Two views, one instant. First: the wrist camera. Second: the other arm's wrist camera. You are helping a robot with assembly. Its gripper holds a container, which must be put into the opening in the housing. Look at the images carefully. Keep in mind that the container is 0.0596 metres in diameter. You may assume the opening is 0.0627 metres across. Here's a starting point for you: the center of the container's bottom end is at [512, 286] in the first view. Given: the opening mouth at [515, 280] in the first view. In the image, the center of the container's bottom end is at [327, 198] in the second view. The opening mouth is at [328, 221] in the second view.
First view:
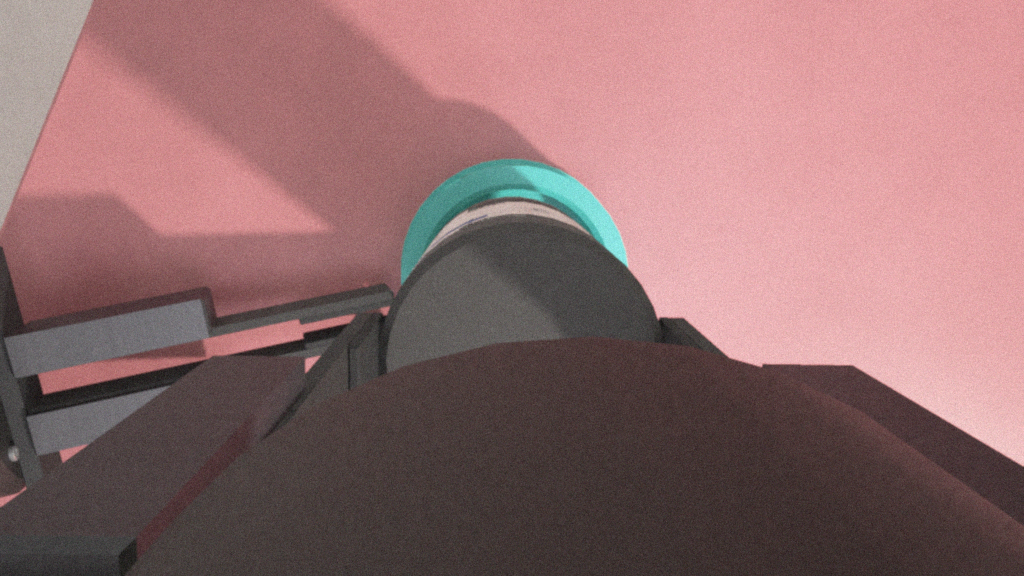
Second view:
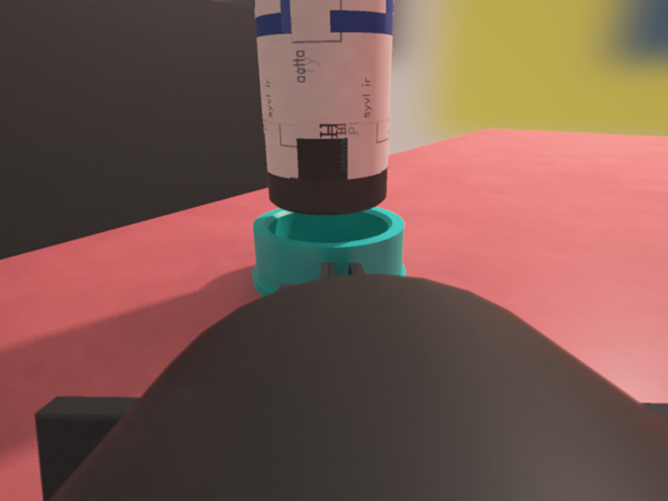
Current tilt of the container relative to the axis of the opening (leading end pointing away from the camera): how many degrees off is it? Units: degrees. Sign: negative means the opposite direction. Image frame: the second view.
2
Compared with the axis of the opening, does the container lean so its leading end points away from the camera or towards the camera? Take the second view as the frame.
away
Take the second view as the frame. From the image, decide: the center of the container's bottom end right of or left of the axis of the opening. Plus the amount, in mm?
0.3 mm left
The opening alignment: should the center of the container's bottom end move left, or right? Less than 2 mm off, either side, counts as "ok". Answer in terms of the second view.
ok
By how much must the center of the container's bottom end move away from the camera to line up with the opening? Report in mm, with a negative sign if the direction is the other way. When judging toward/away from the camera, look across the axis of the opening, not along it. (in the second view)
1.8
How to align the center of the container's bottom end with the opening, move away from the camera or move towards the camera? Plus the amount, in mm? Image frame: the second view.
1.8 mm away
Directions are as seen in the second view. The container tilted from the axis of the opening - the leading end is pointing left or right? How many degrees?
1° right
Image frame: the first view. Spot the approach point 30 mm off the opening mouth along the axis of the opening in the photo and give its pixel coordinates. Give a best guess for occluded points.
[520, 294]
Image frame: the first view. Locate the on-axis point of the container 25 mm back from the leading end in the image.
[513, 298]
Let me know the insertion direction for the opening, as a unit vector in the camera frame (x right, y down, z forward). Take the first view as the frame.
[-0.05, -0.16, 0.99]
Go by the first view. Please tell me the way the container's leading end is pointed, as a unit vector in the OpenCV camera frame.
[-0.01, -0.16, 0.99]
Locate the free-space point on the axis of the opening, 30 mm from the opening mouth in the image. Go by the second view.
[328, 163]
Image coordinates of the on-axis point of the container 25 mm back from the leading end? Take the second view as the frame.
[326, 148]
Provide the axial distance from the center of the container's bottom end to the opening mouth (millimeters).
12.7
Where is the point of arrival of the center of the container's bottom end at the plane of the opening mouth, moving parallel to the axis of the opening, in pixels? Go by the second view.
[328, 222]
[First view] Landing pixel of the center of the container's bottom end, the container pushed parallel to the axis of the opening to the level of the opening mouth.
[510, 280]
